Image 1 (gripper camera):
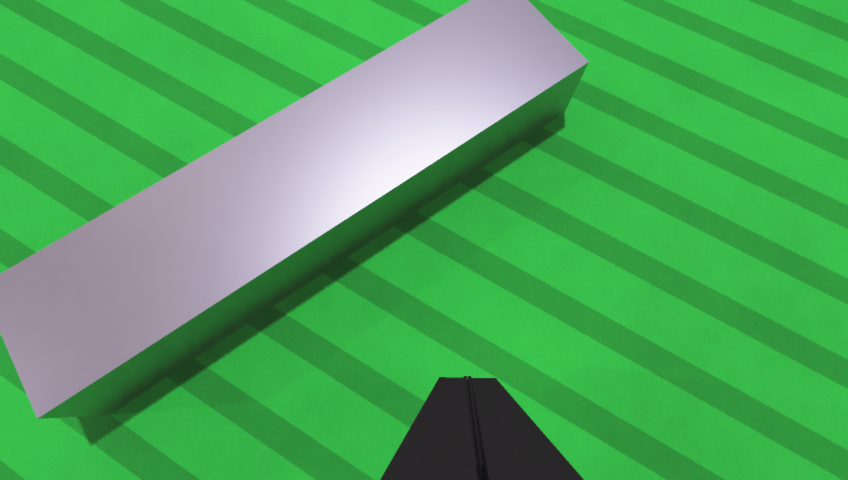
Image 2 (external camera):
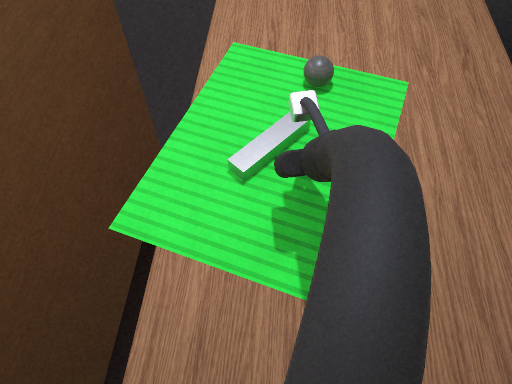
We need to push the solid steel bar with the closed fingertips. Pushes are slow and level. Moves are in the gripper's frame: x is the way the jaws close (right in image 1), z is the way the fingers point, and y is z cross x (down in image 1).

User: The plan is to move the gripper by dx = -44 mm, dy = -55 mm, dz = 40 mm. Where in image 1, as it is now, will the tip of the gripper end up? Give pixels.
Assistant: (313, 146)

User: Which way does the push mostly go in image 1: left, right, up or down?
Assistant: up

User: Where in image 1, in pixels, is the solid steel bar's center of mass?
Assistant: (318, 185)

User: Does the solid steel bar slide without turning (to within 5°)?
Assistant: No.

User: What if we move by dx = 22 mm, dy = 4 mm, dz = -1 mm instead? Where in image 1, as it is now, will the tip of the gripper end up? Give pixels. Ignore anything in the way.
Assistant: (557, 413)

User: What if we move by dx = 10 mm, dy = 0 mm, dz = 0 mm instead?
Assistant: (508, 394)

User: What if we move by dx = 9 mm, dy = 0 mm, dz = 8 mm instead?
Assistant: (497, 377)

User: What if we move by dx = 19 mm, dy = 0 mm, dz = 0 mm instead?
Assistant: (545, 395)
